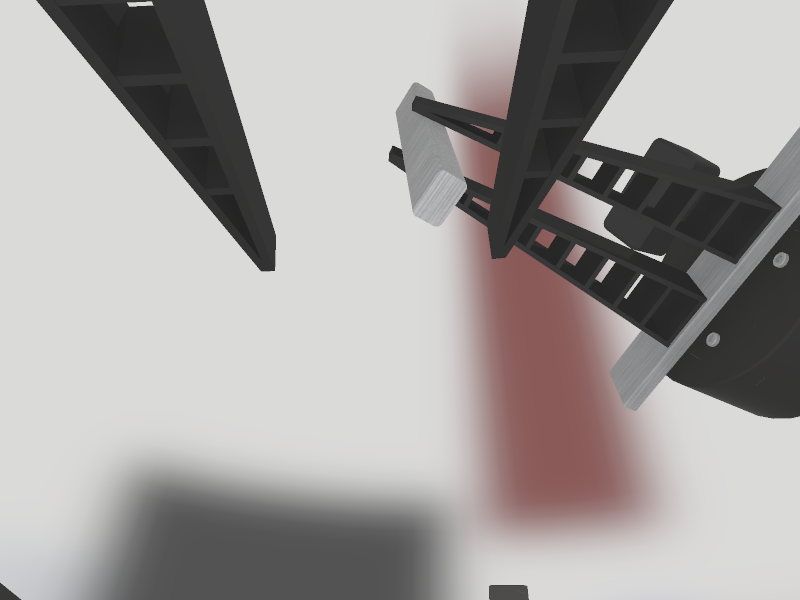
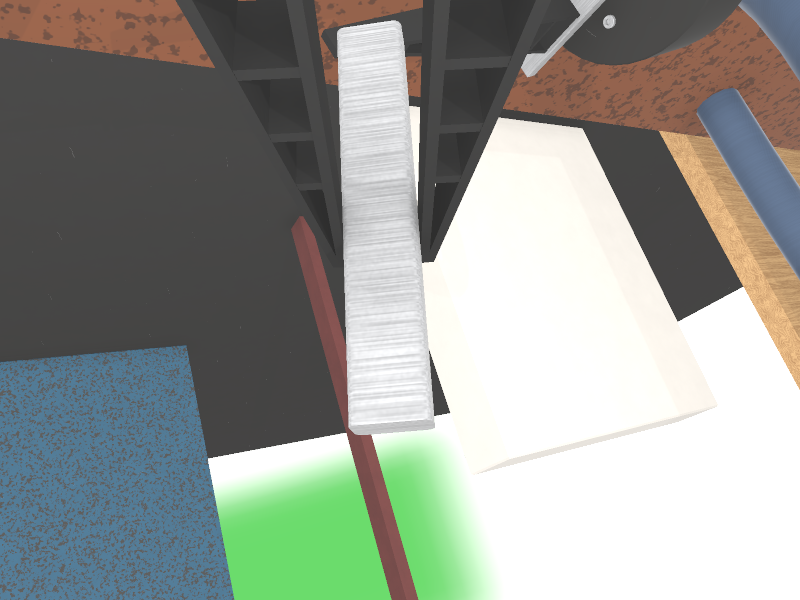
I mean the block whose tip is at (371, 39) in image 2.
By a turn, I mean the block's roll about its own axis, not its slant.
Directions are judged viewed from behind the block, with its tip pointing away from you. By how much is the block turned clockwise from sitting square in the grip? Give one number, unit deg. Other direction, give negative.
-7.1

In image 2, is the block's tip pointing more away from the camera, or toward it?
Away
